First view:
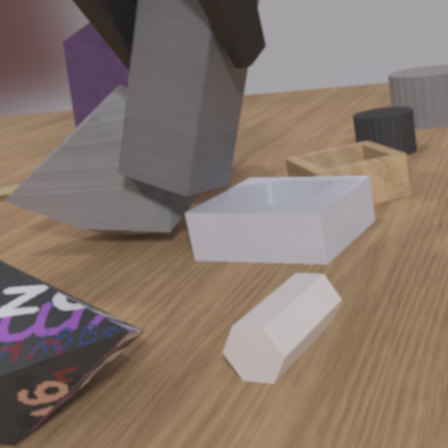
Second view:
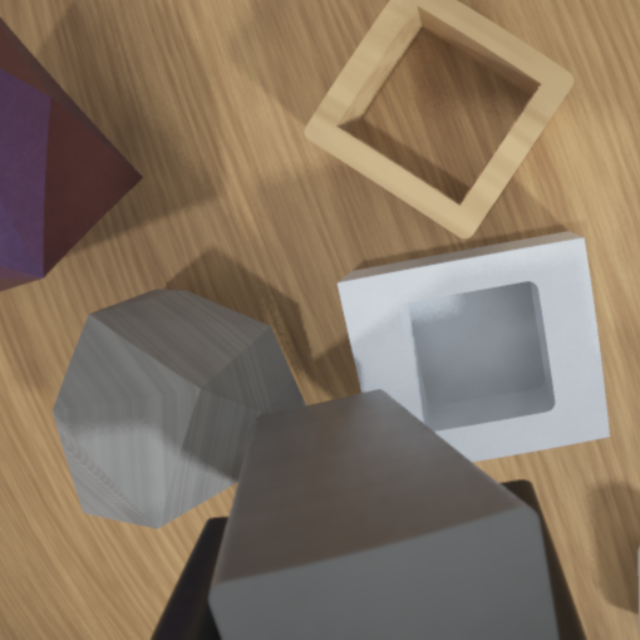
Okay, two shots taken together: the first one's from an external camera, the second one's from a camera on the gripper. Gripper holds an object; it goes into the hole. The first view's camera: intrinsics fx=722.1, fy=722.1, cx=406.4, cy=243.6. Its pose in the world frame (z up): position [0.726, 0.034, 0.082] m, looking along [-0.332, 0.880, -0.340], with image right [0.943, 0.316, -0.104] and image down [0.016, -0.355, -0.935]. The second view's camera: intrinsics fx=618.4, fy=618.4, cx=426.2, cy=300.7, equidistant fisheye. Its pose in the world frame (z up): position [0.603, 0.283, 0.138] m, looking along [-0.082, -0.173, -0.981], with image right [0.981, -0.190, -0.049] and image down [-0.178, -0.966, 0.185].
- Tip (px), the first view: (175, 178)
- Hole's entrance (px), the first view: (282, 192)
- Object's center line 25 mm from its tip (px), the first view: (185, 106)
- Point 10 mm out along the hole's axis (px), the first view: (278, 165)
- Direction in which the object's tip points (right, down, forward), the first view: [-0.23, 0.93, 0.30]
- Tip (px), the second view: (334, 467)
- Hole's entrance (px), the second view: (479, 359)
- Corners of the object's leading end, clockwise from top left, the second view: (252, 417), (385, 387), (413, 512), (286, 543)
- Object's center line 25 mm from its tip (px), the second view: (346, 505)
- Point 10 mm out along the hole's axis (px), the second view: (481, 373)
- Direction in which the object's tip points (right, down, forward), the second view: [-0.22, 0.01, 0.97]
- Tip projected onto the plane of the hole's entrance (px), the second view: (343, 447)
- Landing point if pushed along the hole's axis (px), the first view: (181, 205)
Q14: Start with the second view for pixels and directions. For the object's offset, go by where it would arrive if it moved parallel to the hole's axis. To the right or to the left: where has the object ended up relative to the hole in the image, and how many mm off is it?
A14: To the left, 24 mm
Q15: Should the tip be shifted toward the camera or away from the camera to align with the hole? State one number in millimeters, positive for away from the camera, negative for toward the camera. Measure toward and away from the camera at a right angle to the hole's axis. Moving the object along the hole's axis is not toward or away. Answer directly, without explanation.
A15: -26
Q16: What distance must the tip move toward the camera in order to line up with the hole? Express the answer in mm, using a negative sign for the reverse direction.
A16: 26
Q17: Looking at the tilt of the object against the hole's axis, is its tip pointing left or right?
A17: Left
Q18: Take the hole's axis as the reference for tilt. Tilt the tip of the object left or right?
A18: Right
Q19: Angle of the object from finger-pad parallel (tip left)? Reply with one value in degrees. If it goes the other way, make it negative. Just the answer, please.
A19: 17
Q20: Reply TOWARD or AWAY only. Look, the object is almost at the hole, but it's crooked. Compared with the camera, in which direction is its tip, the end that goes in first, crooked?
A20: AWAY
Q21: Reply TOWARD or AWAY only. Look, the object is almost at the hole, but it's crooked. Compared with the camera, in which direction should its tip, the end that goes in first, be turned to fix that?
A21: TOWARD
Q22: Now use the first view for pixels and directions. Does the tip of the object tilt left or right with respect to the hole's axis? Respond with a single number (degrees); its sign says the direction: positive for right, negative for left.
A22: -19
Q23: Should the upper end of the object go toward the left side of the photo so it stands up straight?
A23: Yes
